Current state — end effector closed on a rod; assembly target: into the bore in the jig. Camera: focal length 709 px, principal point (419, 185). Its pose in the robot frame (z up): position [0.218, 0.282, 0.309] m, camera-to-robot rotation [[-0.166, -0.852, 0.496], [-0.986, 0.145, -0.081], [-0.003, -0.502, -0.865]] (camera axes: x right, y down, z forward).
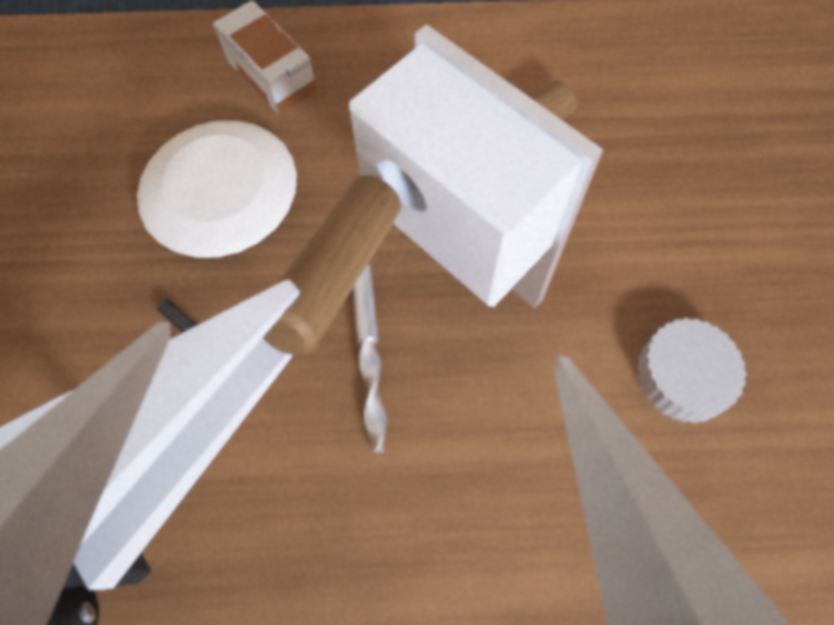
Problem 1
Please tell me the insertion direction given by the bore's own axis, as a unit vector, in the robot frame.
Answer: [0.60, -0.80, 0.00]

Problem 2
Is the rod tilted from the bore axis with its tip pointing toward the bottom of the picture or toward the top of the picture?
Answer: Up

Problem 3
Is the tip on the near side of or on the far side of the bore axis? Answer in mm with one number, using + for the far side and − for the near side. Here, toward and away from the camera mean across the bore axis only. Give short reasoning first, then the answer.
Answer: Tip at (377, 194), bore at (401, 186)
Gap along the axis ≈ 5.9 mm
Pushed straight in, it lands at (390, 182)
Its miss has a component of 5.7 px to the far side
Scale that way ≈ 1.07 px/mm
Offset = 5.7 / 1.07 = 5.3 mm
Answer: +5.3

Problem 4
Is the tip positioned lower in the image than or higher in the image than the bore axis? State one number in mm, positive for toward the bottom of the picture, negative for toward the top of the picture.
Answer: -3.2

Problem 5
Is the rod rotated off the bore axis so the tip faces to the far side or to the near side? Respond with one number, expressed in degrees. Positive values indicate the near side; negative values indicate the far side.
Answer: -26

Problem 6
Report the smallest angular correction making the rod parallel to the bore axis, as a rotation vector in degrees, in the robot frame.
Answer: [-16, -12, -20]
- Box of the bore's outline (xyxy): [379, 161, 424, 211]
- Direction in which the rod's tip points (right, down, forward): [0.37, -0.59, 0.72]
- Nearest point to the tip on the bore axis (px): (388, 198)
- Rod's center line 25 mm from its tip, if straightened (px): (319, 246)
